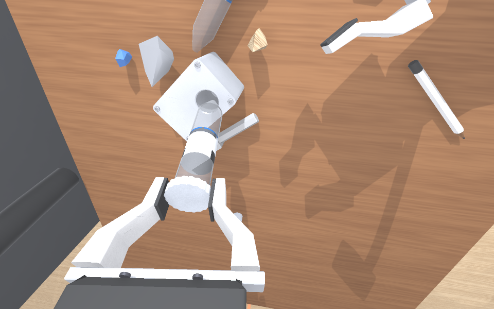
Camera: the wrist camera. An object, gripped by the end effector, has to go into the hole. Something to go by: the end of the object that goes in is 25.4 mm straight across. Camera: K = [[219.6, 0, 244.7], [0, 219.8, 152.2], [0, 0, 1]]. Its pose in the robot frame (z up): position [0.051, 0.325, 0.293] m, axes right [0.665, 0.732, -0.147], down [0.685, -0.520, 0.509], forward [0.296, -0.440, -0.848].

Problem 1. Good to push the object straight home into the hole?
Not yet. Swing the object's tail end 7° left and 11° toward the top of the picture, pivoting on its tip. Shift the object 7.7 mm left and 0.5 mm toward the bottom of the picture. Then slide it straight in.

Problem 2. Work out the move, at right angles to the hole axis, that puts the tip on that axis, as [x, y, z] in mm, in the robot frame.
[-4.8, -6.0, 0.0]

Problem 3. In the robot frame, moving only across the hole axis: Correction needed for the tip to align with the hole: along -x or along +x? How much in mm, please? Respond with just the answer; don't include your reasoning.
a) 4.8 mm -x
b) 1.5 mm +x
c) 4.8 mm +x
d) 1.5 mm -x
a

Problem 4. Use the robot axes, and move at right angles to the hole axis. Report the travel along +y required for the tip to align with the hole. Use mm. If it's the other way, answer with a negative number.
-6.0
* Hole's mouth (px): (206, 102)
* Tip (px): (213, 102)
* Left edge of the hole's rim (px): (195, 101)
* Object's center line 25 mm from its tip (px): (209, 114)
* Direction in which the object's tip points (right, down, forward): [0.02, -0.67, 0.74]

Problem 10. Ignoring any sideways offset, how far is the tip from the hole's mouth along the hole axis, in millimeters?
Unclear from this far: roughly 0 to 25 mm. A closer look would help.
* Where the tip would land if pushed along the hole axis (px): (213, 101)
